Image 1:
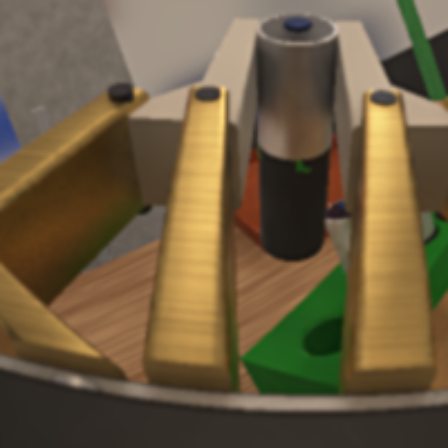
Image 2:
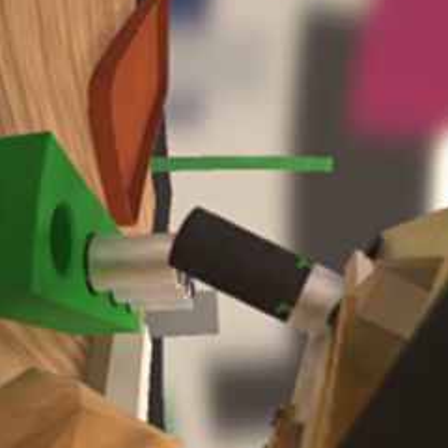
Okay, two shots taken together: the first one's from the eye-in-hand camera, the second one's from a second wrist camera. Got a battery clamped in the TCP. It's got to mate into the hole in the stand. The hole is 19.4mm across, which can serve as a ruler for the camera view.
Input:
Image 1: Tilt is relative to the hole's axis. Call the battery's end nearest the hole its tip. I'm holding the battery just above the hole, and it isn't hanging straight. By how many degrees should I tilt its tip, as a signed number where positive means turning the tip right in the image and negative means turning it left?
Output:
16.6°

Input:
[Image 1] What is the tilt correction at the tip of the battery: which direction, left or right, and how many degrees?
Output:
Right, 16.6°

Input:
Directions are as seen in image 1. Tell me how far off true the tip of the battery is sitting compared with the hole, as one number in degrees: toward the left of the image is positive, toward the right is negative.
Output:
16.6°

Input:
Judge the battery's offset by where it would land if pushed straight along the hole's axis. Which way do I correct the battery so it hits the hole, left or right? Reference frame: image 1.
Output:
left

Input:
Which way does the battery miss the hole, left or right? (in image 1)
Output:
right

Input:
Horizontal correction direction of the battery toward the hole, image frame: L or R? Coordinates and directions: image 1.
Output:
L

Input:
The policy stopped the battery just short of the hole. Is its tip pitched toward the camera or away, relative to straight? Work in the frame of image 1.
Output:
Its tip is pitched away from the camera.
